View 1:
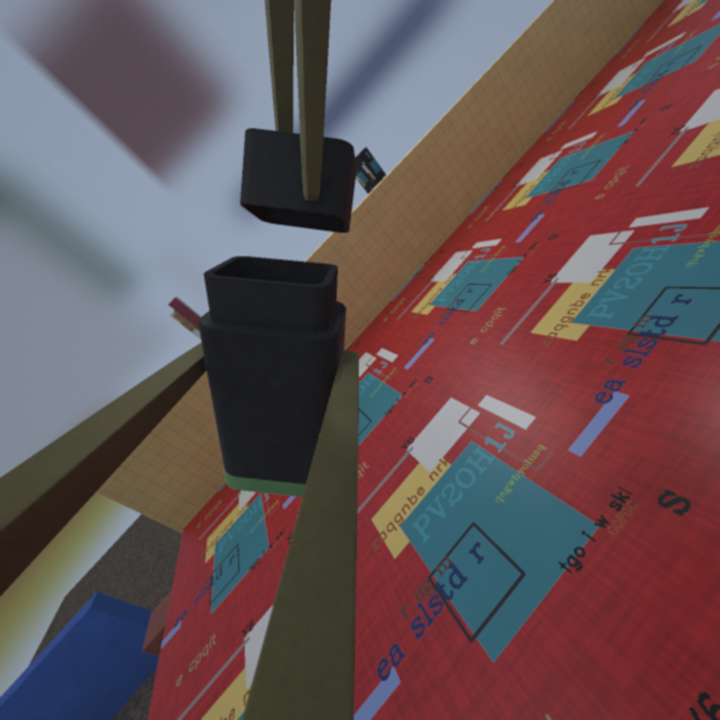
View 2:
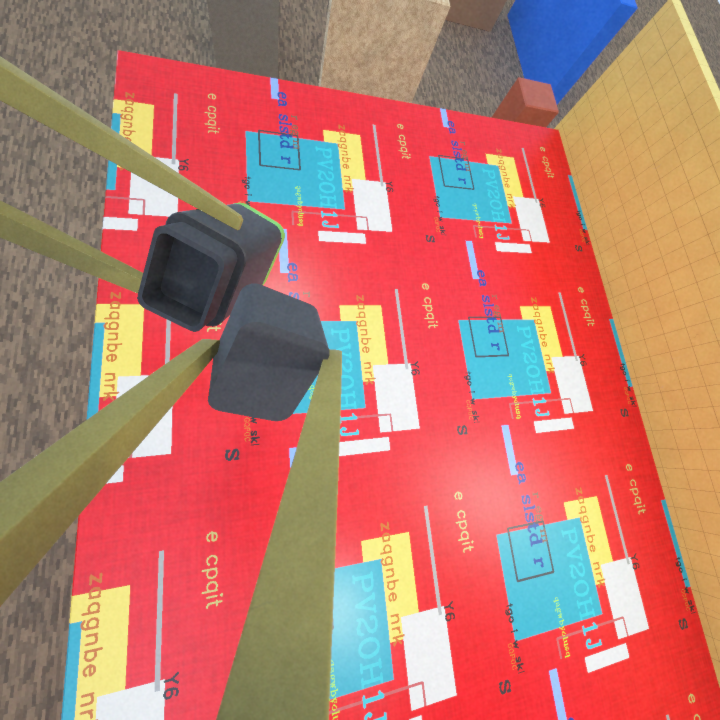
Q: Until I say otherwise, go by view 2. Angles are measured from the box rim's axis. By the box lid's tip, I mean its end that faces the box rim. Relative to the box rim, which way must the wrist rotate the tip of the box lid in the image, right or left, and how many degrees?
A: Right, 16 degrees

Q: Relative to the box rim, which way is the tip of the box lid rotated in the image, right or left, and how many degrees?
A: Left, 16 degrees

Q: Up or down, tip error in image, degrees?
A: Up 12°

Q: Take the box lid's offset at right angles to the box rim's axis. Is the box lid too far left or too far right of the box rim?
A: right

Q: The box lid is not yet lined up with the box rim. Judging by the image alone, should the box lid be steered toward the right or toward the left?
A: Toward the left

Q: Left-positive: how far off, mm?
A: -37.1 mm

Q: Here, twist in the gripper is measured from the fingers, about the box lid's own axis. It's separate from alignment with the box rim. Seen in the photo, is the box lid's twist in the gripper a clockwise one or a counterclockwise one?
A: It's a clockwise twist.

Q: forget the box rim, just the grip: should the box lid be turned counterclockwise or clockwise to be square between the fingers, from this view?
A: counterclockwise

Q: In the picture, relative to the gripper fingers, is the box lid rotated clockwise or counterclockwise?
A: It's rotated clockwise.

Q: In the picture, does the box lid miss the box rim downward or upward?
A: It misses downward in the picture.
